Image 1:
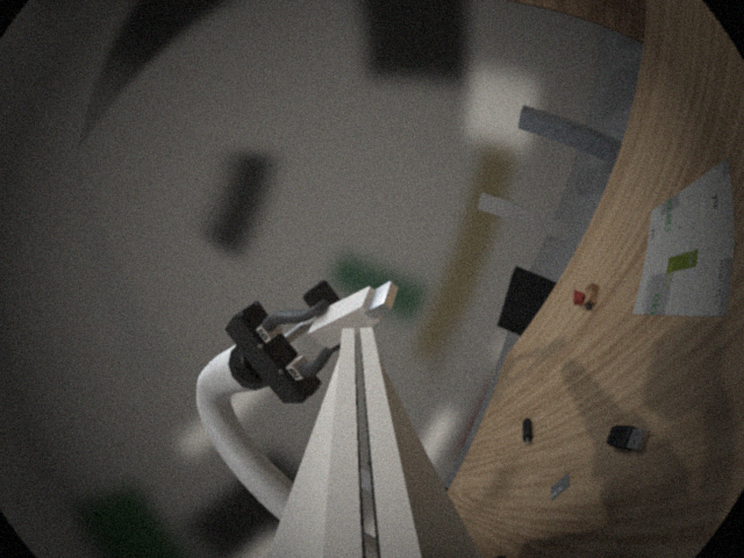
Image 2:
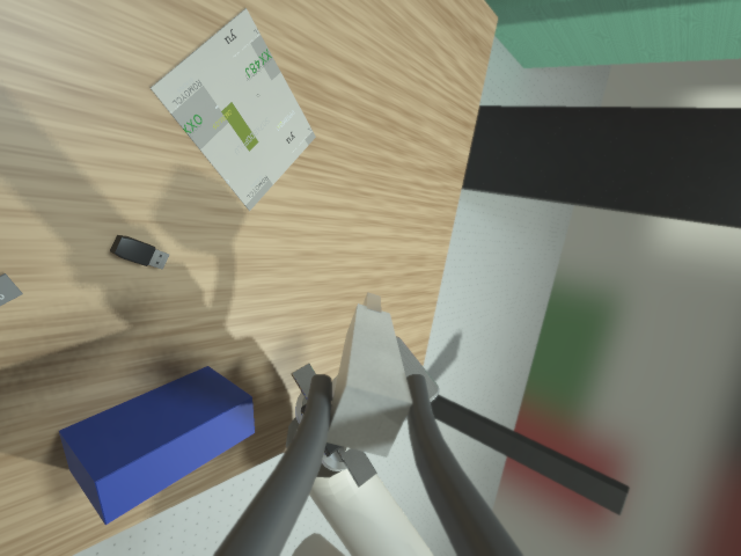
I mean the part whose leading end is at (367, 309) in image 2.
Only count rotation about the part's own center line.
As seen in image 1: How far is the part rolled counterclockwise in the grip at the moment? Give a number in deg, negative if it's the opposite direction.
18.7
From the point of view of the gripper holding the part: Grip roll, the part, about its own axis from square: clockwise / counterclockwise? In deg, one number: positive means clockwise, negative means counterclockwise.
18.7
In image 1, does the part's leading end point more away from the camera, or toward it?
toward
